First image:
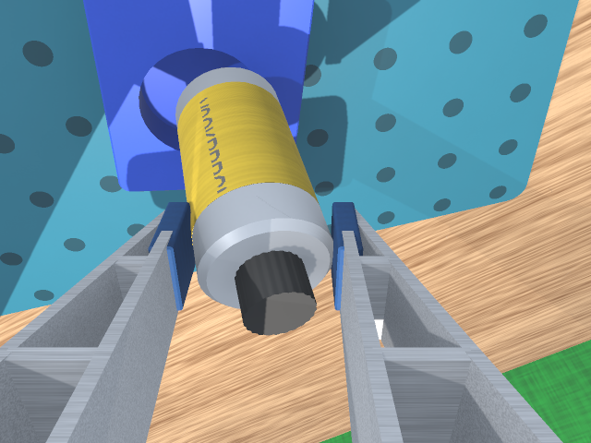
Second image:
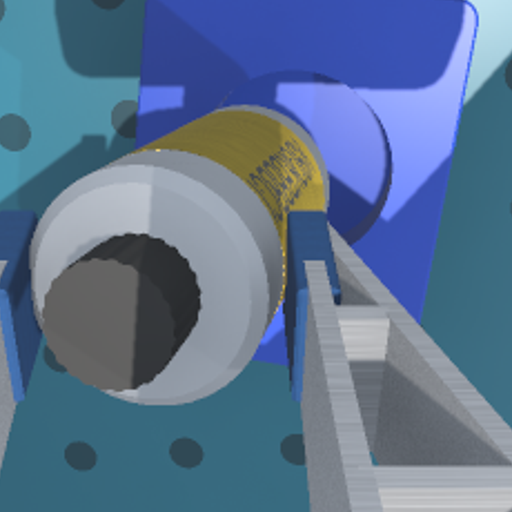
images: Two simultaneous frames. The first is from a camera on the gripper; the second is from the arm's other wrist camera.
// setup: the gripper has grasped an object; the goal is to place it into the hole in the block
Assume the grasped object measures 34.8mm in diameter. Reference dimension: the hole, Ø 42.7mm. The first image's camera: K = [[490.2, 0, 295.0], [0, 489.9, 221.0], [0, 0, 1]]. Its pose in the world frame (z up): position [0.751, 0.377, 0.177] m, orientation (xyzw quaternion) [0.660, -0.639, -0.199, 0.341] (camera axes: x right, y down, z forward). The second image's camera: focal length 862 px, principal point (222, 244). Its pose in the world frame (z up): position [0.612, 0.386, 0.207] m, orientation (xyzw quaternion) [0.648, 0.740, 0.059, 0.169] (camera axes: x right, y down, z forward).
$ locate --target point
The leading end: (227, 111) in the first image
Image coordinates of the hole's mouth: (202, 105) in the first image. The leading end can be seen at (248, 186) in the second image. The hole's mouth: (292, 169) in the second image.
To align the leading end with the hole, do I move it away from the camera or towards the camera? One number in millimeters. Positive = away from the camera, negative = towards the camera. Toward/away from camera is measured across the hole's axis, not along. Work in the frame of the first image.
+2
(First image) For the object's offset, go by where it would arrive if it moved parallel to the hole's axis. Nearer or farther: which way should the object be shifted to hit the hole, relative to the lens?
Farther
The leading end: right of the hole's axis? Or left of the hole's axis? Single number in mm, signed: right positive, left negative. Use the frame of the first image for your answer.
+8
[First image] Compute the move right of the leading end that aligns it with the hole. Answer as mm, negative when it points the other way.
-8
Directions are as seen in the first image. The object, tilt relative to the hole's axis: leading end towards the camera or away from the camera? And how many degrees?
towards, 1.7°
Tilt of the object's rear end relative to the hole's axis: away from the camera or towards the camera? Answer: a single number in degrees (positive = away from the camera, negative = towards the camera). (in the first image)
+1.7
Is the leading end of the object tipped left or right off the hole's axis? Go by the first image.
left
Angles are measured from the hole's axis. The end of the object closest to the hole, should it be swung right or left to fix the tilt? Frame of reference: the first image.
It should be swung right.
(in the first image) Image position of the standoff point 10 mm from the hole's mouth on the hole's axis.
(203, 122)
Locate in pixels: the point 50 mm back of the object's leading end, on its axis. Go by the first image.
(254, 215)
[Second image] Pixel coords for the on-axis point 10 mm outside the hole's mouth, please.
(287, 180)
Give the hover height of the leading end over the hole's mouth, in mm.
8 mm
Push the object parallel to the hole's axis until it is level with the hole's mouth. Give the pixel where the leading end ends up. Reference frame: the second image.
(253, 177)
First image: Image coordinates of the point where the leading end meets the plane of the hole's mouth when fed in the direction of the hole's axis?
(225, 98)
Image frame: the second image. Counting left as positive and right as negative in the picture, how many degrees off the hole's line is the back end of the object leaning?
3.8°
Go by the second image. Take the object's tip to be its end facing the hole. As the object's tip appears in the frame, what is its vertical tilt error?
Tip tilted down
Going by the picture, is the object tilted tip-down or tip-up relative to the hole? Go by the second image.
tip-down
